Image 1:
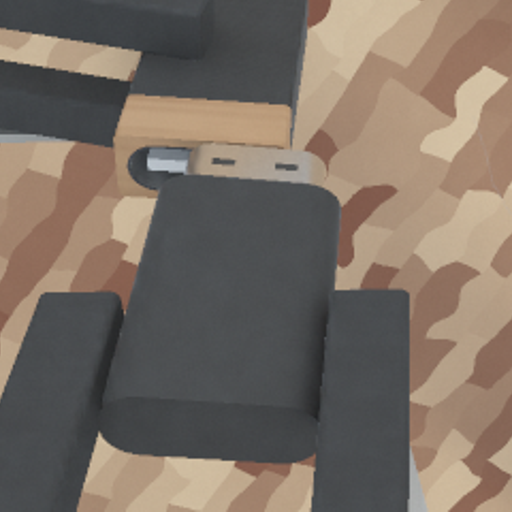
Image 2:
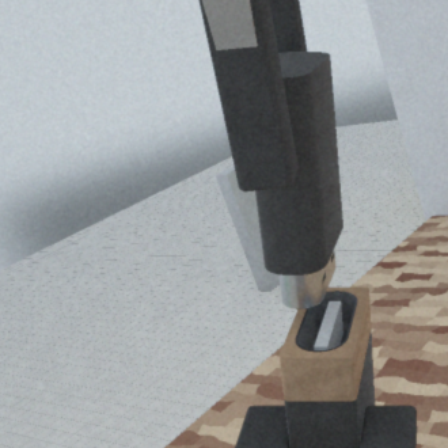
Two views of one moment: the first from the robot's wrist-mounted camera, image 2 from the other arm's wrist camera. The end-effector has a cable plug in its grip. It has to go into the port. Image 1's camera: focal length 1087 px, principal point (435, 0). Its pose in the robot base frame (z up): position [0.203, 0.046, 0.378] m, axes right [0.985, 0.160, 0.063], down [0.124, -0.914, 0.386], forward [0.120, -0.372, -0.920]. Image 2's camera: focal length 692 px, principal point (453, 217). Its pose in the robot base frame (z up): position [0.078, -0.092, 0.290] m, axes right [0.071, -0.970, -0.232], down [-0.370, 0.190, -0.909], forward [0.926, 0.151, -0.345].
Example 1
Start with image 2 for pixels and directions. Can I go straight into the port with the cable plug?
No. Shift the cable plug 3 mm right and 10 mm to the near side. Then guide it straight in.
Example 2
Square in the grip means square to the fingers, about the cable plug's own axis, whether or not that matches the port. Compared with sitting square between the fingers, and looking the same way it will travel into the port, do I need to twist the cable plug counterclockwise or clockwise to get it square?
counterclockwise
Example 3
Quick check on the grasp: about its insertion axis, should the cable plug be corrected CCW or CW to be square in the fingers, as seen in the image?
CCW
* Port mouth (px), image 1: (200, 171)
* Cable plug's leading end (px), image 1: (257, 165)
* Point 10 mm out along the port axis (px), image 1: (189, 220)
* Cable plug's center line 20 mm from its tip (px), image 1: (239, 270)
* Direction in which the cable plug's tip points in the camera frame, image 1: [-0.01, -0.58, 0.81]
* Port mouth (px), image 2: (328, 319)
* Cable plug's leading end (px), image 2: (310, 284)
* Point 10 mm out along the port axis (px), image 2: (324, 272)
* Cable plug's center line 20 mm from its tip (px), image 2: (301, 190)
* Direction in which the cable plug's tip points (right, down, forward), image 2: [0.01, 0.92, 0.39]
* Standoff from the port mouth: 3 mm
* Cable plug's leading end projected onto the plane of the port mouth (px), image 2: (311, 296)
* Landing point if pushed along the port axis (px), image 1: (259, 152)
